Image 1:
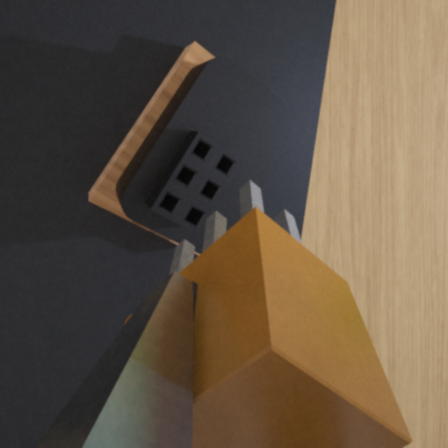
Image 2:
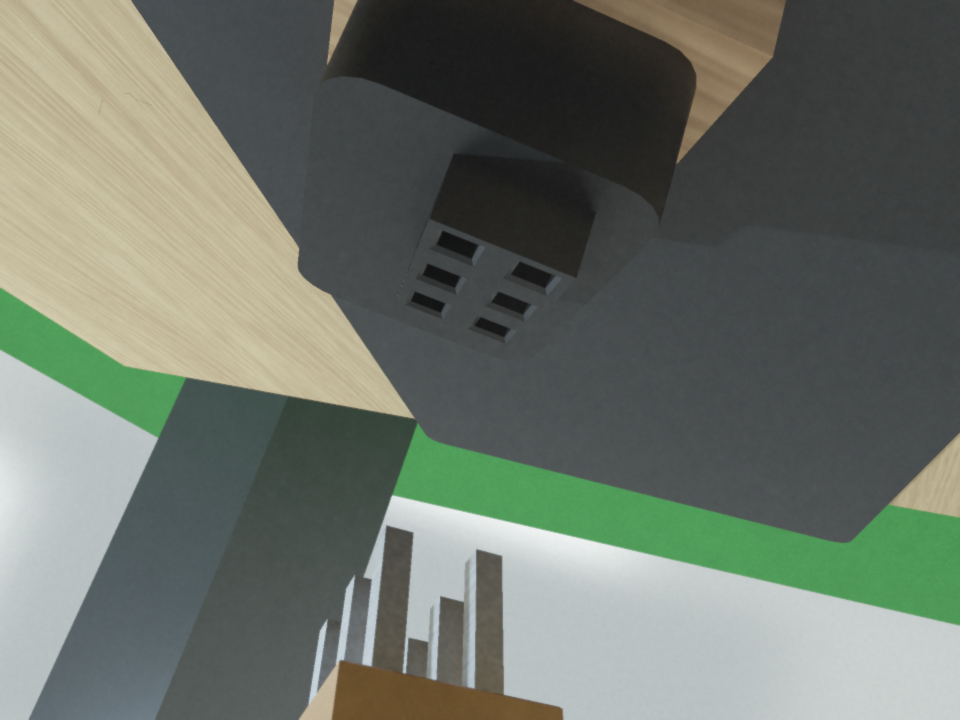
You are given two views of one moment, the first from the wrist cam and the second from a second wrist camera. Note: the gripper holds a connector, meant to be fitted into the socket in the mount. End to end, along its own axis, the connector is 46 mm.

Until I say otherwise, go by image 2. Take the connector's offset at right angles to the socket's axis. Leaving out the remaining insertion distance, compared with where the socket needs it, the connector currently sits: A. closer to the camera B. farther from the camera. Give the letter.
A
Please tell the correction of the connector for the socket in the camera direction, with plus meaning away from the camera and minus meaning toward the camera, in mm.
+6 mm
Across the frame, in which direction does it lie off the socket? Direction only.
right
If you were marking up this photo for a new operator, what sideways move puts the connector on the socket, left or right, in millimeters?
Left, 4 mm
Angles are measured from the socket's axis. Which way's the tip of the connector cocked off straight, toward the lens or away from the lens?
Away
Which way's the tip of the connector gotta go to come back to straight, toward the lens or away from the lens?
Toward
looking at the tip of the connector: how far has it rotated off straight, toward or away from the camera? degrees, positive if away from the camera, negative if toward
+28°
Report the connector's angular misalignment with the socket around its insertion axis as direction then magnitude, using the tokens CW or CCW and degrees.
CW 6
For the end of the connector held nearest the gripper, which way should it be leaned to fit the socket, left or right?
left
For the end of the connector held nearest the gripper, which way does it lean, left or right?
right
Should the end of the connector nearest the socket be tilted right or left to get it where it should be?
right
